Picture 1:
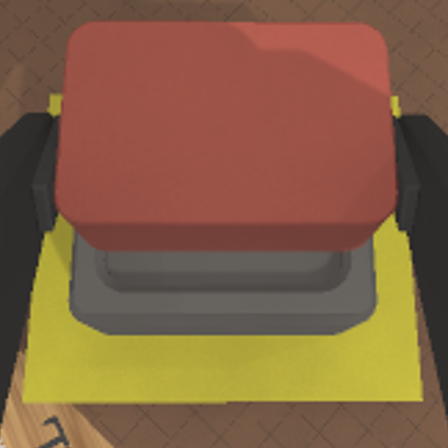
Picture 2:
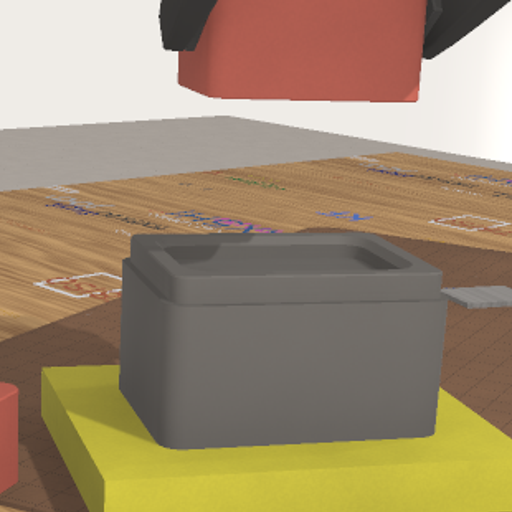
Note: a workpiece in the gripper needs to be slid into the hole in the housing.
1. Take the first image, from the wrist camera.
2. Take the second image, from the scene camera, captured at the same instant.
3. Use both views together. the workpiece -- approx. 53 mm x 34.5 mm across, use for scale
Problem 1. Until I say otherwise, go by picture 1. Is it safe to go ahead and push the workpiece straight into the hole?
Yes. It's lined up and straight, so slide it straight in.
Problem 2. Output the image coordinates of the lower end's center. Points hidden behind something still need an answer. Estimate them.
(227, 160)
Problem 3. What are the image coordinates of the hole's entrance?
(223, 204)
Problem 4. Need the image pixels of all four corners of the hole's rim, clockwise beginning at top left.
(110, 131), (337, 131), (344, 283), (101, 284)
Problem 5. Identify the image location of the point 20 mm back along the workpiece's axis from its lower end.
(227, 125)
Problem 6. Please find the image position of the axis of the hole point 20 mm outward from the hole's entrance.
(223, 183)
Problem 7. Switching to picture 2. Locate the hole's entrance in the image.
(282, 252)
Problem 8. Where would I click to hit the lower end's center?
(296, 93)
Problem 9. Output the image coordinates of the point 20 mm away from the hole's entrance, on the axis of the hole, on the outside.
(287, 173)
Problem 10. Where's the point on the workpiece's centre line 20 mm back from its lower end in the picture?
(301, 8)
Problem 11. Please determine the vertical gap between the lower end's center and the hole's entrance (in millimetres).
39.7 mm
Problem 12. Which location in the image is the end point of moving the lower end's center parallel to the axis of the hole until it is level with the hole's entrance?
(285, 252)
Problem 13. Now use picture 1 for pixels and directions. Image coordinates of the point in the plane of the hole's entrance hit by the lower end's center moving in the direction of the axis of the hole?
(227, 207)
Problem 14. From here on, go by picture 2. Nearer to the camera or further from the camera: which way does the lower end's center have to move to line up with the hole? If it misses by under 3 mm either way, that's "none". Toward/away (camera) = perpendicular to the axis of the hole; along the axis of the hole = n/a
none
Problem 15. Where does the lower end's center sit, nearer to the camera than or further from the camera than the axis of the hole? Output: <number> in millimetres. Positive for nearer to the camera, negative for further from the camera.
0.3
